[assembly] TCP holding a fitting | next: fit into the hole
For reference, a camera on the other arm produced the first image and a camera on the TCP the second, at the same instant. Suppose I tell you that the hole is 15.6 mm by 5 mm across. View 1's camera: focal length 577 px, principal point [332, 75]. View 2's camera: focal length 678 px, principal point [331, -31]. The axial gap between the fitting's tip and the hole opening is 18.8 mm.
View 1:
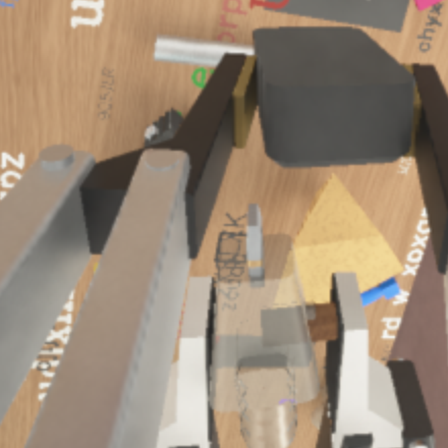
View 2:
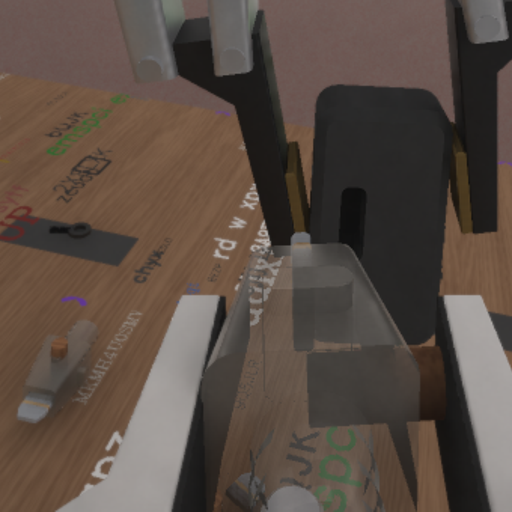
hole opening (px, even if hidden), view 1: [297, 124]
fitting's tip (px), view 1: [252, 214]
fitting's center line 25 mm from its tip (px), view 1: [260, 311]
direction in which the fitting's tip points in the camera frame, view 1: [-0.03, -0.96, -0.29]
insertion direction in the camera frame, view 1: [0.03, -0.96, -0.28]
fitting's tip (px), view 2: [300, 258]
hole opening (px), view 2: [352, 224]
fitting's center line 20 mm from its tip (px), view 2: [305, 338]
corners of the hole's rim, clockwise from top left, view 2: [341, 186], [367, 188], [362, 262], [337, 260]
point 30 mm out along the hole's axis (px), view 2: [362, 323]
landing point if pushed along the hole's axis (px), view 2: [302, 205]
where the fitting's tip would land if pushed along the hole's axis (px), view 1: [251, 133]
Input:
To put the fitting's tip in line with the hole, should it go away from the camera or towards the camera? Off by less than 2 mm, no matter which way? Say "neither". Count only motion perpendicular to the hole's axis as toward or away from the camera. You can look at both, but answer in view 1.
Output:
away
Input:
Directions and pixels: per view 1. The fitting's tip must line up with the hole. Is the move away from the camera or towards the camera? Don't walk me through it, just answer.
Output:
away
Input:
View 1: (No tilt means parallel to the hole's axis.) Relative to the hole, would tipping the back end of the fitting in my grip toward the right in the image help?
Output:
No
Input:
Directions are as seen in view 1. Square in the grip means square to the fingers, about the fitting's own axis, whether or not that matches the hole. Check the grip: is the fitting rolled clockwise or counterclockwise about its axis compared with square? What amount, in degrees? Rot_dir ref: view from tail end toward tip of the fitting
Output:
0°
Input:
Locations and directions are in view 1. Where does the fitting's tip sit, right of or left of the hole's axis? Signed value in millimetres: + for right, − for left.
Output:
-9.7
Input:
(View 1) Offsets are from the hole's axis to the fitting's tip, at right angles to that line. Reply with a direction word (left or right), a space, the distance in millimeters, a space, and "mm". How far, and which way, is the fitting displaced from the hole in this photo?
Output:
left 9.7 mm
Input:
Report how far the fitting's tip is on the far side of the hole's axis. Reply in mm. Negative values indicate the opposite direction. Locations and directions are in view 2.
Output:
-4.5
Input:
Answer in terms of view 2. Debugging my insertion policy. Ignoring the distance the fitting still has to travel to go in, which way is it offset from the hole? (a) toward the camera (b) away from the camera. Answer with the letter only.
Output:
a
